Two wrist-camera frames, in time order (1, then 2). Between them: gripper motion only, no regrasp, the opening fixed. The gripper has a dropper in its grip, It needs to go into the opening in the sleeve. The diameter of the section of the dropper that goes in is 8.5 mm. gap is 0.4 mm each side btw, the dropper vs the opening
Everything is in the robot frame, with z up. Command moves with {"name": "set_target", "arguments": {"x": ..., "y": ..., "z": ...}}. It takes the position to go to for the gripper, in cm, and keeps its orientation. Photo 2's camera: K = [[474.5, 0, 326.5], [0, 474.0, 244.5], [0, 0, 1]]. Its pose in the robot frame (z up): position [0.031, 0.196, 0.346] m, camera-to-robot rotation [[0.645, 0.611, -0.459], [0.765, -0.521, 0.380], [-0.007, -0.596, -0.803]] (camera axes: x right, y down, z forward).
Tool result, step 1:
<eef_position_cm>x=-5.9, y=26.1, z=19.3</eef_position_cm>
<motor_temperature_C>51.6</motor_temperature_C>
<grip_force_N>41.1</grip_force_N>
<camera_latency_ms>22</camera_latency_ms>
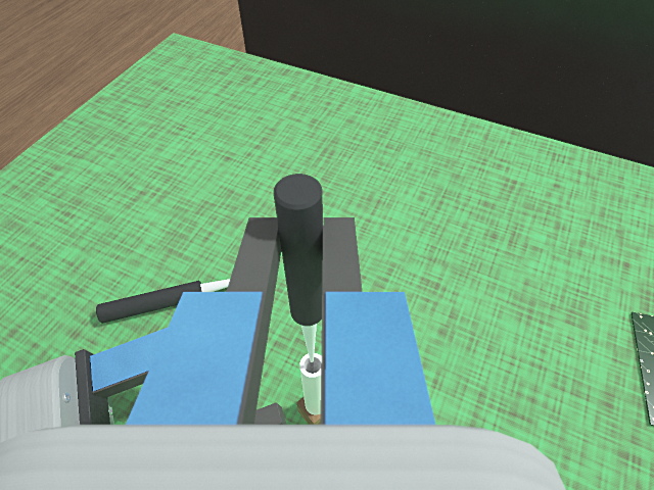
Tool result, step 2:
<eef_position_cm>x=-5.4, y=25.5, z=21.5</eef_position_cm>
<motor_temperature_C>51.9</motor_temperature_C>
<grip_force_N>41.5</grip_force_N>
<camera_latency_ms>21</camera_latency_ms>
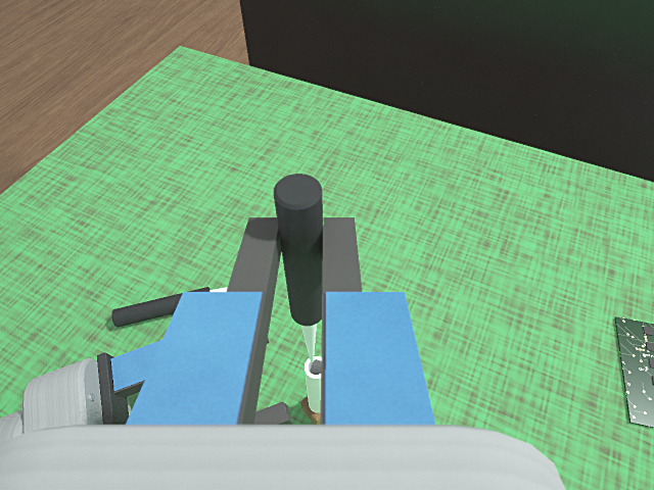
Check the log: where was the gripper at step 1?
x=-5.9, y=26.1, z=19.3
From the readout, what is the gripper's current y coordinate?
25.5 cm
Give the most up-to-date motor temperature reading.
51.9 C
